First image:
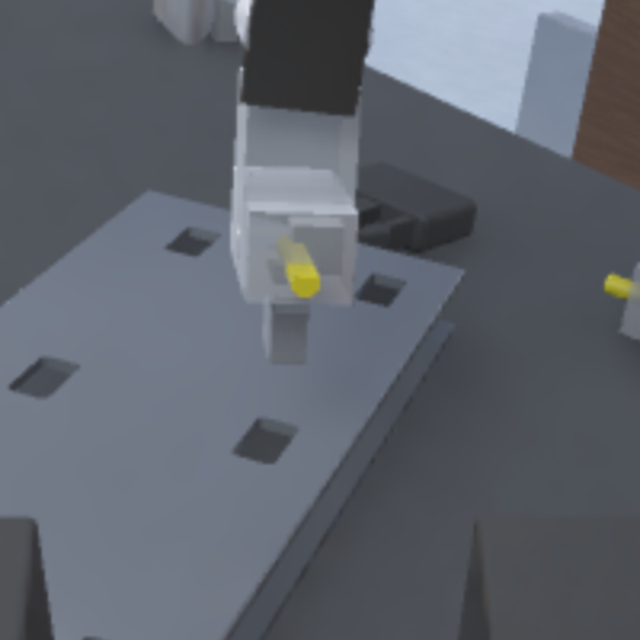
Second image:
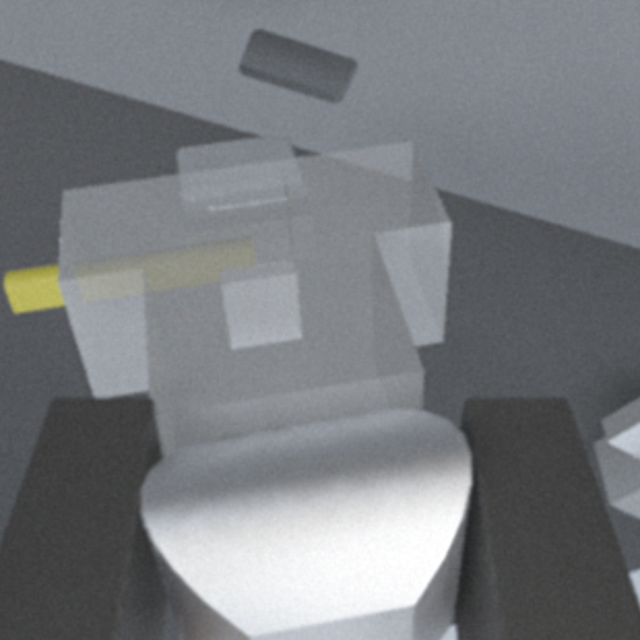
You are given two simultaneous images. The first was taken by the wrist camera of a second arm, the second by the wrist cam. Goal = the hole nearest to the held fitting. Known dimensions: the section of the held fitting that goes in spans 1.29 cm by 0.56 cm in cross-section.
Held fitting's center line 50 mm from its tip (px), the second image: (312, 540)
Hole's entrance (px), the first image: (266, 440)
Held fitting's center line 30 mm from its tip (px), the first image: (294, 161)
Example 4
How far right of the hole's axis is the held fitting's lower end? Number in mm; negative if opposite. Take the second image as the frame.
-7
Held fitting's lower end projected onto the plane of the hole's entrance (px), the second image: (243, 67)
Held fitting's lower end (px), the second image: (235, 160)
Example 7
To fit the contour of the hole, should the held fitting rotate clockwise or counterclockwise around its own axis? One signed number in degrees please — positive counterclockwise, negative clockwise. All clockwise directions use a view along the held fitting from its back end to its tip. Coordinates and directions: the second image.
-23
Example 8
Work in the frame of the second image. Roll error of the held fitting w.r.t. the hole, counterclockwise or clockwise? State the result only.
Counterclockwise
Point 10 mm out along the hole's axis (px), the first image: (274, 385)
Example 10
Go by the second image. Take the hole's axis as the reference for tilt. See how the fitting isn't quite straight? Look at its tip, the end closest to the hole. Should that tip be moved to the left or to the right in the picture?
Right
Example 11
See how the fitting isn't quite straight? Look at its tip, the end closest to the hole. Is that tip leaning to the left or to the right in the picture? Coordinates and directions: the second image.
Left
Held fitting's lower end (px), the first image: (283, 353)
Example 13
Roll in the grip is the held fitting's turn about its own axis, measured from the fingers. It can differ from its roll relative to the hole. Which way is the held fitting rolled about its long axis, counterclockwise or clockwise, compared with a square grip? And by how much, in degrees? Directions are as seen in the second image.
Counterclockwise, 3°
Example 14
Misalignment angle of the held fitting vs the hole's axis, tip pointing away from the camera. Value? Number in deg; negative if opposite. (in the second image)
+5
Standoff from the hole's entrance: 19 mm
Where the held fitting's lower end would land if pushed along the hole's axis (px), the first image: (267, 462)
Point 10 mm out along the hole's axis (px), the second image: (297, 112)
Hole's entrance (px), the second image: (298, 67)
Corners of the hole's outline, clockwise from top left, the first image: (259, 415), (301, 427), (273, 466), (229, 453)
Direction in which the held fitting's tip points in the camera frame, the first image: [-0.05, 0.97, 0.23]
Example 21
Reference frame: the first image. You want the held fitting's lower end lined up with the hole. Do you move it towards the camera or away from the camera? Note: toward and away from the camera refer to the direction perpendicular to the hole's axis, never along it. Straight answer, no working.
Away
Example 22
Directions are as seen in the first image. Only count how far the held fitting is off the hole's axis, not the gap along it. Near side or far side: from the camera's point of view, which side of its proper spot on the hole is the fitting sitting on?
Near side
